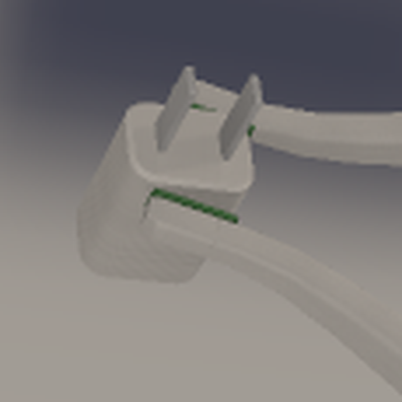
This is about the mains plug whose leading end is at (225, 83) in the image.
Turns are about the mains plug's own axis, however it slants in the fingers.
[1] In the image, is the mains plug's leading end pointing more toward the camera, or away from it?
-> Toward
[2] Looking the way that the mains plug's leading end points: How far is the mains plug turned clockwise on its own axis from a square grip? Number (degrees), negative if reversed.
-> 16
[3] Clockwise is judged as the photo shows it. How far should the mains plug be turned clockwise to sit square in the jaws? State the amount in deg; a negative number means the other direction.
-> 16
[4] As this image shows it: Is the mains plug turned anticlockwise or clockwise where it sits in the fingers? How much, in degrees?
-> Anticlockwise, 16°
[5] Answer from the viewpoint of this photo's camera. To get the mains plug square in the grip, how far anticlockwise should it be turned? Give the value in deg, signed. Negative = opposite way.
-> -16
